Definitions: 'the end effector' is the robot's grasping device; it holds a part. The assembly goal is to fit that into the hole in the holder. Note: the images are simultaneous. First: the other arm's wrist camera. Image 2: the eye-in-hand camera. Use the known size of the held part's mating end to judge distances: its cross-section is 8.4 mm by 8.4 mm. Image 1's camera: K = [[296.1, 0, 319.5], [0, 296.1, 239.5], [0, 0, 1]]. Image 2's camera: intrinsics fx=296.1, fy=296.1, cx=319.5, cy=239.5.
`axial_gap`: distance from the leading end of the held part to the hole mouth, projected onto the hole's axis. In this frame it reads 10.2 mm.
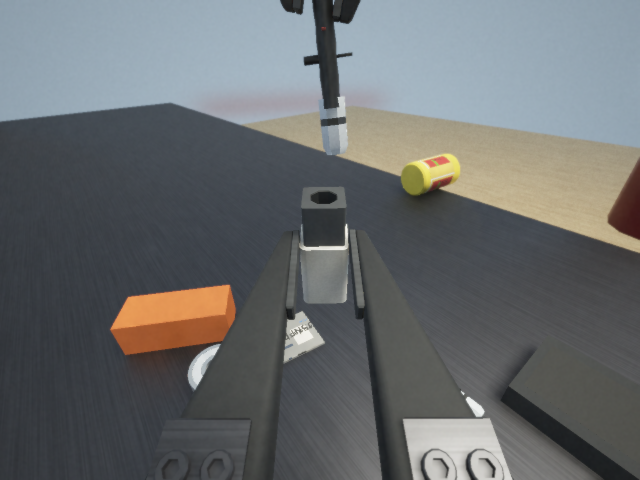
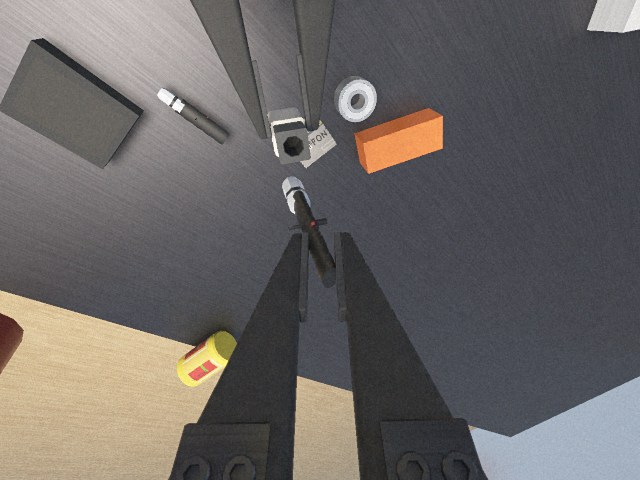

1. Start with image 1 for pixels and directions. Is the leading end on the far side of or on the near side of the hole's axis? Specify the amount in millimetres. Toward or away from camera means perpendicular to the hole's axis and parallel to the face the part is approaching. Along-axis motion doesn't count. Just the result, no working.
12.8 mm to the far side
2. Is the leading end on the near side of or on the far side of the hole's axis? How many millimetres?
12.8 mm to the far side
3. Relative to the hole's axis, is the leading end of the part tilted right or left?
Right
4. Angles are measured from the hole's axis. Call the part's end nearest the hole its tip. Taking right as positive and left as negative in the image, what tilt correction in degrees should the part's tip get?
-6°
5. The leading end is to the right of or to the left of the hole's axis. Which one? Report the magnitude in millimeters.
4.4 mm right
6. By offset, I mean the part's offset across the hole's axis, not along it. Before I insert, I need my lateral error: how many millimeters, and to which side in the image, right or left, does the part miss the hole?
4.4 mm, right
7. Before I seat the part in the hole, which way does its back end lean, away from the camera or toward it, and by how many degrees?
Away from the camera, by 13 degrees.
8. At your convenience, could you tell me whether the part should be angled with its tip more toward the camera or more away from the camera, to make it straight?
Away
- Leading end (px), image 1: x=336, y=153
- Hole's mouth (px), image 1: x=323, y=197
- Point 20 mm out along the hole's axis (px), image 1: x=322, y=138
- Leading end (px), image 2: x=290, y=182
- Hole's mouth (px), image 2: x=293, y=146
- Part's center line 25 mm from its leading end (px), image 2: x=305, y=217
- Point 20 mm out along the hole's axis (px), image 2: x=299, y=160
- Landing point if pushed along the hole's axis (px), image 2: x=288, y=174
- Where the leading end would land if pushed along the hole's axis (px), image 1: x=335, y=180
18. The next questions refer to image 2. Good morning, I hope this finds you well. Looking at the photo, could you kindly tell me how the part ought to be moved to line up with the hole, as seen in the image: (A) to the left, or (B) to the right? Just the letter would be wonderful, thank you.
B
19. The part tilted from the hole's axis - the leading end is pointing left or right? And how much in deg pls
4° left
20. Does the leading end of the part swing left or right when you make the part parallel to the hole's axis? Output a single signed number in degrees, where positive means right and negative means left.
4
